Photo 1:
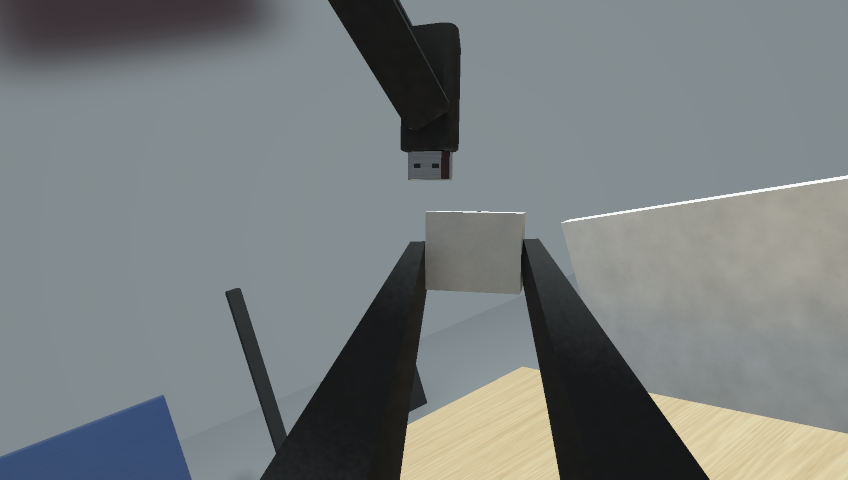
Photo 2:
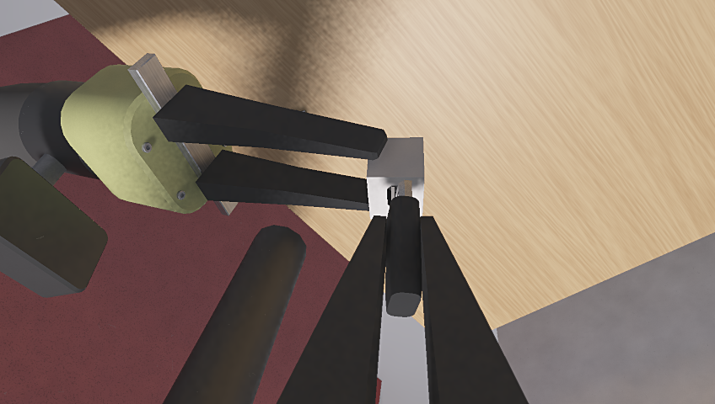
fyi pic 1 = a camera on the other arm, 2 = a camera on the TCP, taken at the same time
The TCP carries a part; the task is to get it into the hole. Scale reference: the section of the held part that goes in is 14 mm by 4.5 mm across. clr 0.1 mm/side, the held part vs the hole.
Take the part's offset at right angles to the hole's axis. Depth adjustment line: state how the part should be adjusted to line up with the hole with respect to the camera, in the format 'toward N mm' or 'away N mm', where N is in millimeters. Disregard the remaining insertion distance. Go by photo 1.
toward 6.4 mm

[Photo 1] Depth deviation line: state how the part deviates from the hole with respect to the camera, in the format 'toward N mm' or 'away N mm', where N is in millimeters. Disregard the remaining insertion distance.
away 6.4 mm

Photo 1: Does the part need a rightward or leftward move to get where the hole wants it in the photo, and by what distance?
Rightward, 13.6 mm

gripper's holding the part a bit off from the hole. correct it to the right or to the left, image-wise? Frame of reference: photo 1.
to the right

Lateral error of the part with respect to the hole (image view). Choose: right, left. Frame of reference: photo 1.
Left
